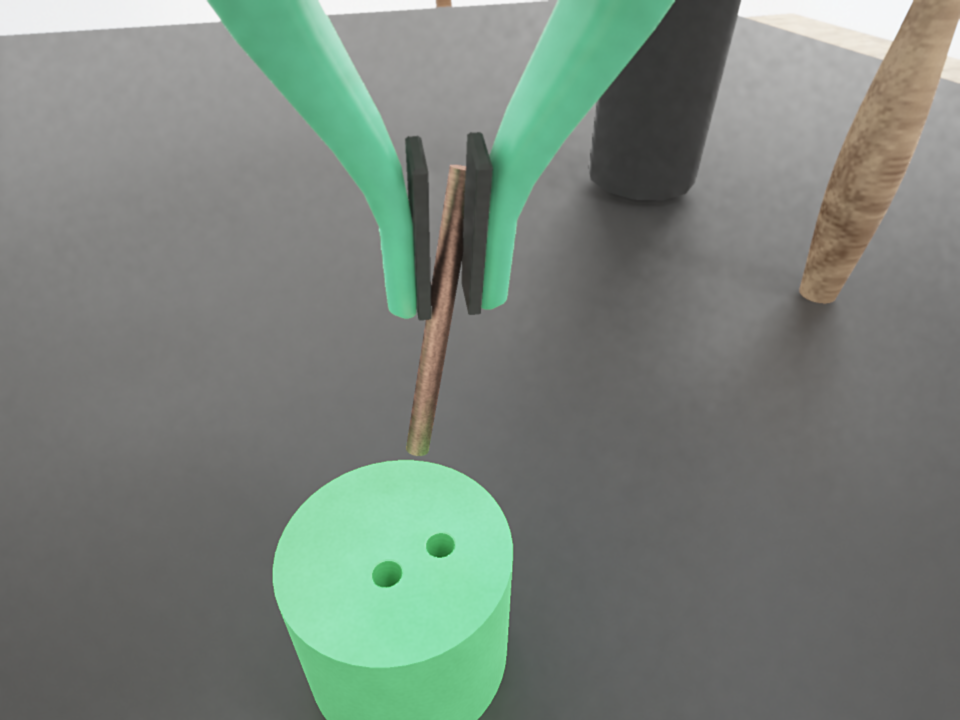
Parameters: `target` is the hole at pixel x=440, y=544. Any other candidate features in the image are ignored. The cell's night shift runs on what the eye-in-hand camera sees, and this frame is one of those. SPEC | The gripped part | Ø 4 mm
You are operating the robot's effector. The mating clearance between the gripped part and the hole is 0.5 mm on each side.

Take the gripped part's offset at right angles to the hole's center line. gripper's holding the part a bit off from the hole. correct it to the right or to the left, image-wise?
to the right

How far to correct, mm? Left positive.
-2.7 mm

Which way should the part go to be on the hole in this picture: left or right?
right

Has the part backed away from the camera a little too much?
Yes

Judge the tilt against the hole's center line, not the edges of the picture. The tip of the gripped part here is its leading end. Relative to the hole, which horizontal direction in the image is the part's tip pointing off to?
Left

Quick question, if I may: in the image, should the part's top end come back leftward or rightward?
It should come back 12° leftward.

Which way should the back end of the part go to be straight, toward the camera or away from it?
Toward the camera, by 13°.

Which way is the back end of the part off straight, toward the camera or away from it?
Away from the camera, by 13°.

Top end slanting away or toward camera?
away
